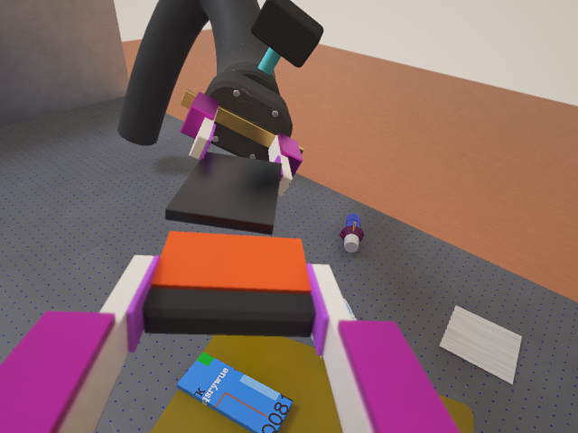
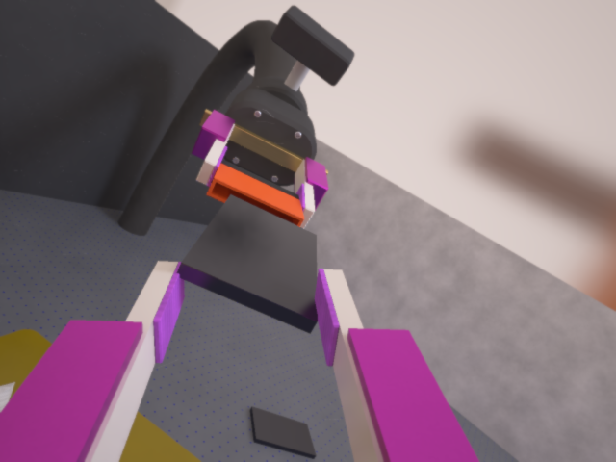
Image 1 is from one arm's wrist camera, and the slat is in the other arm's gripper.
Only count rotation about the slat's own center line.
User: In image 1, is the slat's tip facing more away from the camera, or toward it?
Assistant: toward
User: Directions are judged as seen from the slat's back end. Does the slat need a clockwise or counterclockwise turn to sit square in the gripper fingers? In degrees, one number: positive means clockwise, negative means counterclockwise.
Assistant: -20
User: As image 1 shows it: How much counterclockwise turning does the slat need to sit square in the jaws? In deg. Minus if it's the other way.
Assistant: -20
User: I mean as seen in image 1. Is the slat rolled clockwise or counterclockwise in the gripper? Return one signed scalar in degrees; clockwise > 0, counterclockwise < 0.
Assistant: -20
